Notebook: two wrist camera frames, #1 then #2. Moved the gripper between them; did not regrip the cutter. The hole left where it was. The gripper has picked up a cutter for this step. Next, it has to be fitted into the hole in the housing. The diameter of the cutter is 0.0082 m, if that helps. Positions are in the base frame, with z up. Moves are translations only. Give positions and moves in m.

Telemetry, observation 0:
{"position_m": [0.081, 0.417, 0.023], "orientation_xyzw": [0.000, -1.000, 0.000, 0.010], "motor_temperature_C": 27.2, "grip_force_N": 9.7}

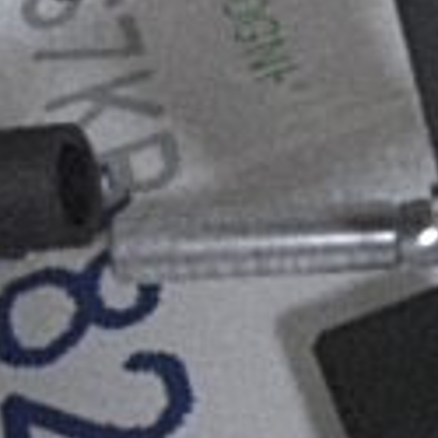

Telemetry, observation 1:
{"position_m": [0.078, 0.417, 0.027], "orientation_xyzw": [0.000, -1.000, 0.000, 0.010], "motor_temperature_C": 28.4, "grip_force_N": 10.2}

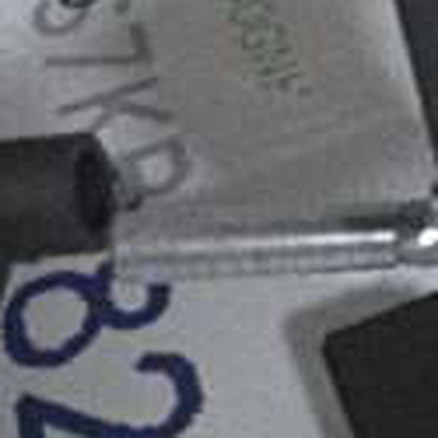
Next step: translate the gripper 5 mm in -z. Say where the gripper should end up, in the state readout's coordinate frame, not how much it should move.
[0.078, 0.417, 0.022]
